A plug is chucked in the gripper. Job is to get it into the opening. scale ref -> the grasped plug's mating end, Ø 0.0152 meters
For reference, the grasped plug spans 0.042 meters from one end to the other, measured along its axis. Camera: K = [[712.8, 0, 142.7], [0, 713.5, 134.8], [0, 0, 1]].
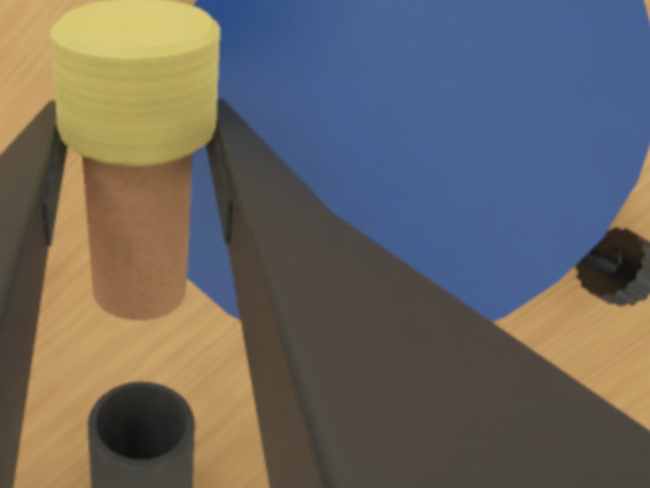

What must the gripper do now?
It's lined up and straight, so guide it straight in.
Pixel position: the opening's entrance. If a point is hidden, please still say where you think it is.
[141, 420]
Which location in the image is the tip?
[139, 288]
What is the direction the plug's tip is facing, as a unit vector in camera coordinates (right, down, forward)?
[0.01, 0.89, 0.46]
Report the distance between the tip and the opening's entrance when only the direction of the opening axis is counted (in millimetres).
28.5
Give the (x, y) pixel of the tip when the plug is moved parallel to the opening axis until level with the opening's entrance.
[141, 420]
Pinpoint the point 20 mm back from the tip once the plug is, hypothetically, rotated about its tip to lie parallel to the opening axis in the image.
[137, 175]
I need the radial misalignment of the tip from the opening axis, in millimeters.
0.1
